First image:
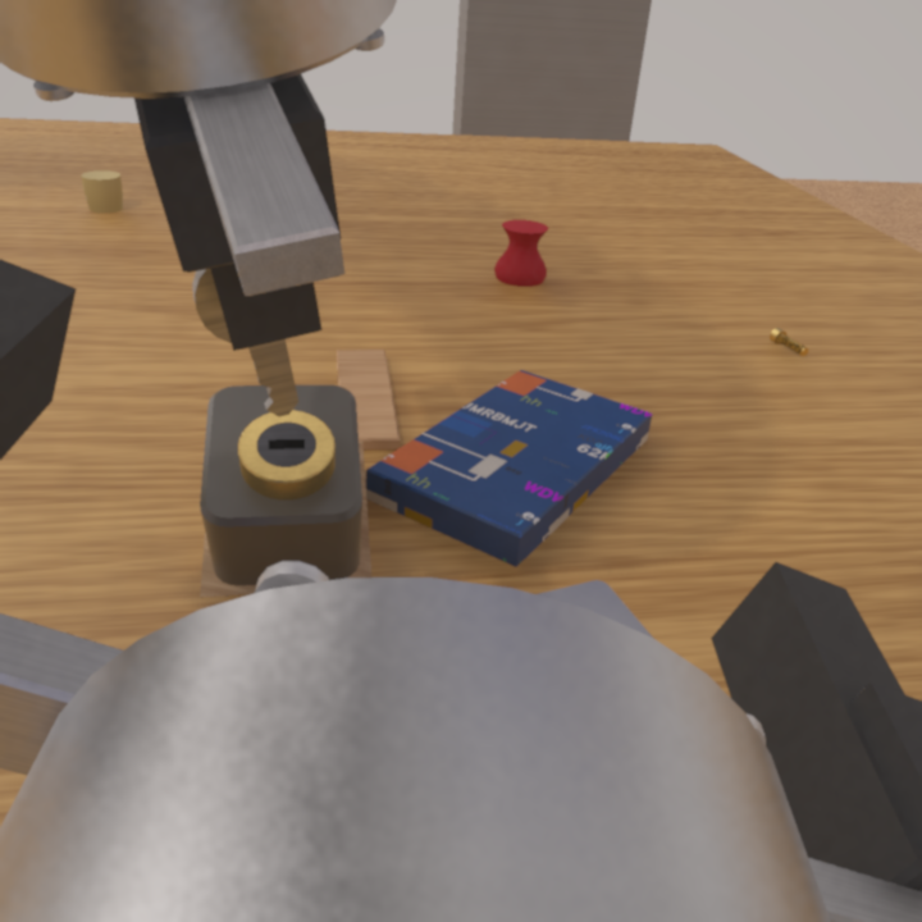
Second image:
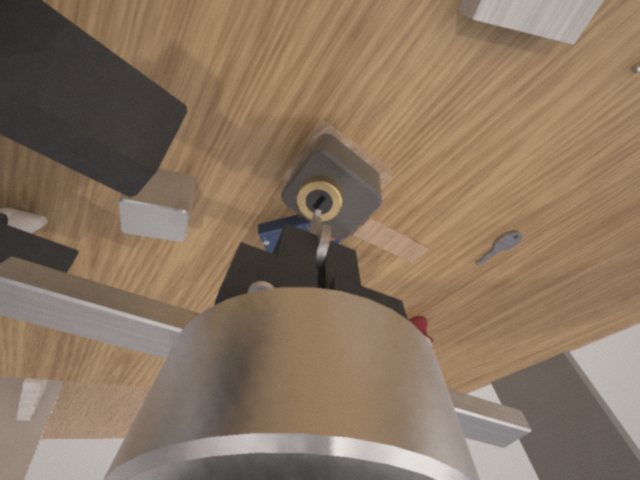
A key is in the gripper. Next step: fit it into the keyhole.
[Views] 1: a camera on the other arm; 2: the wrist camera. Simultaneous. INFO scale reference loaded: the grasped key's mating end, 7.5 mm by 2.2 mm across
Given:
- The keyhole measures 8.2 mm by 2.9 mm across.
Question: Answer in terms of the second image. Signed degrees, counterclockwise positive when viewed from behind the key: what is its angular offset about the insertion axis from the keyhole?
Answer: +12.5
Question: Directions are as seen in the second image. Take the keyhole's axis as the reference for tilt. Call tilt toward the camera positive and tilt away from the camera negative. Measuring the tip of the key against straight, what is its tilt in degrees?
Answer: -4.8°
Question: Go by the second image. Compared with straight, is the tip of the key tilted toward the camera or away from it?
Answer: The tip is tilted 4.8° away from the camera.
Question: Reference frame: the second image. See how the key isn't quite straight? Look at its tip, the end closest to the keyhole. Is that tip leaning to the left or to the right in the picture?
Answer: Left
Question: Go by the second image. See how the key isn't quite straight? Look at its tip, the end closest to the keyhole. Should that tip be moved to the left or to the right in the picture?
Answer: Right
